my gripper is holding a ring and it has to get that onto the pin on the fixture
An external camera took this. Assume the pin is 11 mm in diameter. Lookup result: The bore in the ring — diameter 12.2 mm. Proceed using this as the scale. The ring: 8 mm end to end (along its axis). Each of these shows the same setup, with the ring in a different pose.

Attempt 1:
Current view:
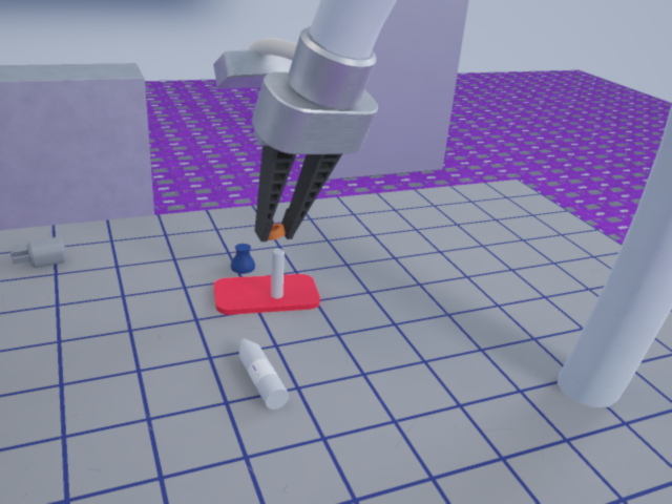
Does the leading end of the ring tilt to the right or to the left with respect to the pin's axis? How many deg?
15° right
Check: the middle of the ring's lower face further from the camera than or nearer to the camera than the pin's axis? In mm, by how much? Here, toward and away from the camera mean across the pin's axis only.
5.2 mm further
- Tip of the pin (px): (278, 251)
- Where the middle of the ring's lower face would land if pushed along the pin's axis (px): (274, 248)

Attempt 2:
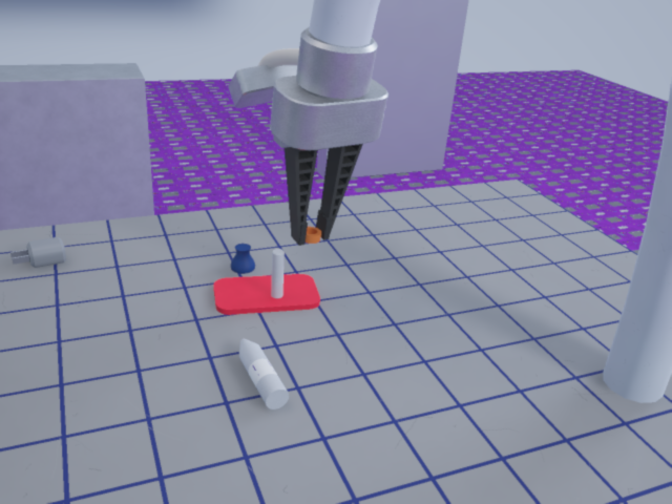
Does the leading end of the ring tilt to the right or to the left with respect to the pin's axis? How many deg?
4° left
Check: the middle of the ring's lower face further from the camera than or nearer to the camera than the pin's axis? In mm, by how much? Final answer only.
14.2 mm further
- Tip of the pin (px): (278, 251)
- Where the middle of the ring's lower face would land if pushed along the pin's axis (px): (309, 245)
